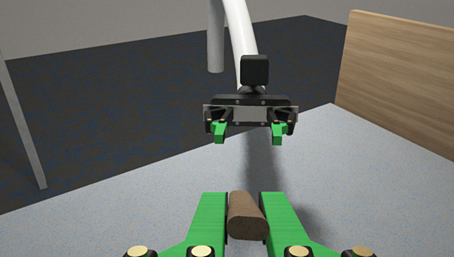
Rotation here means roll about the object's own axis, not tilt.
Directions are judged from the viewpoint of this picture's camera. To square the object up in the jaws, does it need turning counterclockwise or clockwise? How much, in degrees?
4° counterclockwise
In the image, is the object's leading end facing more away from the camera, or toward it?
away
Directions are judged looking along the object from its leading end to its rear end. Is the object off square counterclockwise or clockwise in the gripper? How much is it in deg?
4° counterclockwise
